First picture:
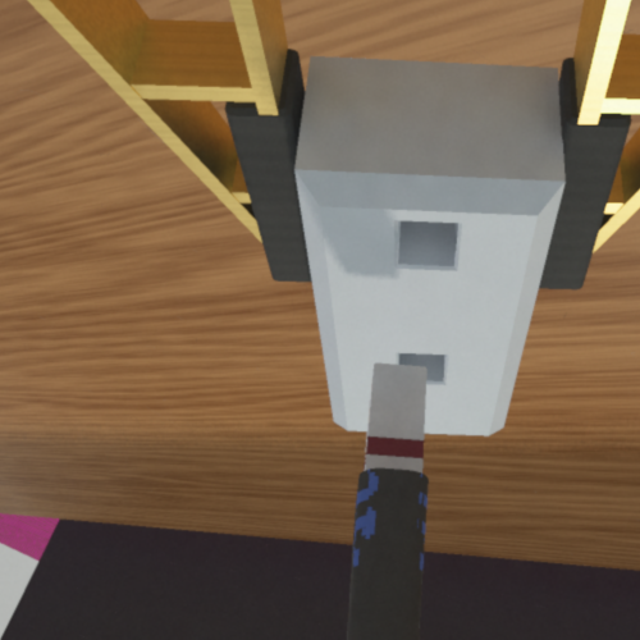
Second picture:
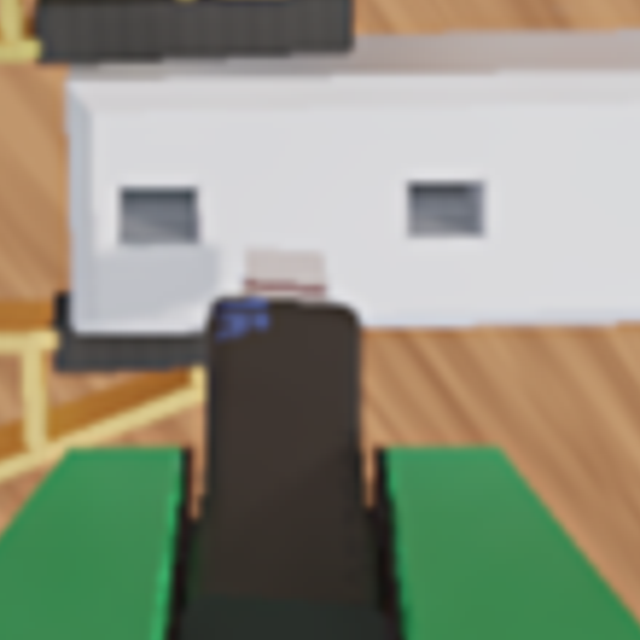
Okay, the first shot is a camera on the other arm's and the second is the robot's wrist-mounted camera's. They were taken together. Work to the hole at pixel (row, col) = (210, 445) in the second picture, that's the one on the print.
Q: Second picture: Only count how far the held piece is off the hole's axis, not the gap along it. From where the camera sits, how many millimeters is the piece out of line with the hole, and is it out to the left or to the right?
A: 14.9 mm, to the left
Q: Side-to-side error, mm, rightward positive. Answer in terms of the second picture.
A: -14.9 mm
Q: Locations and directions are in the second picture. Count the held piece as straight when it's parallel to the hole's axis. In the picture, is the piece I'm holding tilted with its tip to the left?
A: No
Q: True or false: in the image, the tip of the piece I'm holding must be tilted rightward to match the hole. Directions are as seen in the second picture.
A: False
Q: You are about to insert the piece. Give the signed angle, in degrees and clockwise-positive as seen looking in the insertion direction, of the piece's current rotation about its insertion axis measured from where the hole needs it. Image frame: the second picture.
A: +4°
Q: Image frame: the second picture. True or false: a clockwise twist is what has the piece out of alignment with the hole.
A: True
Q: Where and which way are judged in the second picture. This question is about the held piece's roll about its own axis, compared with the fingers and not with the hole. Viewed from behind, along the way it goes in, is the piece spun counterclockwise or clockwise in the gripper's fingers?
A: clockwise
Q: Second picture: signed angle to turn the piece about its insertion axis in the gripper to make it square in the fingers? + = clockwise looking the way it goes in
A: -4°
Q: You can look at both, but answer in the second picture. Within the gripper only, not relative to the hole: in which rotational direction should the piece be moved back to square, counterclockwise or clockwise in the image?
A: Counterclockwise
